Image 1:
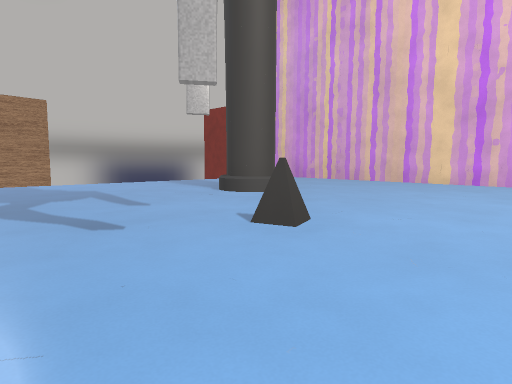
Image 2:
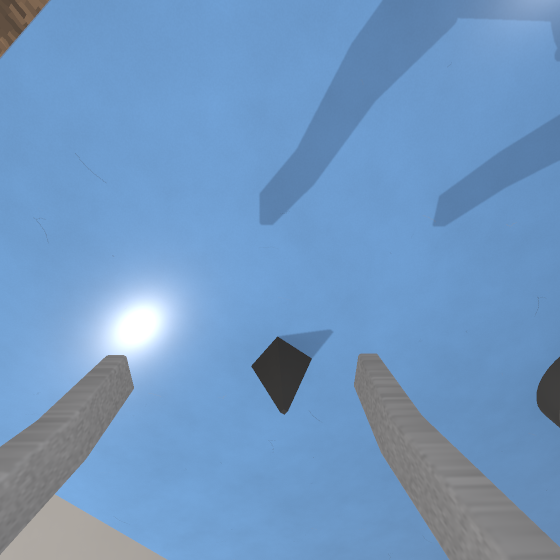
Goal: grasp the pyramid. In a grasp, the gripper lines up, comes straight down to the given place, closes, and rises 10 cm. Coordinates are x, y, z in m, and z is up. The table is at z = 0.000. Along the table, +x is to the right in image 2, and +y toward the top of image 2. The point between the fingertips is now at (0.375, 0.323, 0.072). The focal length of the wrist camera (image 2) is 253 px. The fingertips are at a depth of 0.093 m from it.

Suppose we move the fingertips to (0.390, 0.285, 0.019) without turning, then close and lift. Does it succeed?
No
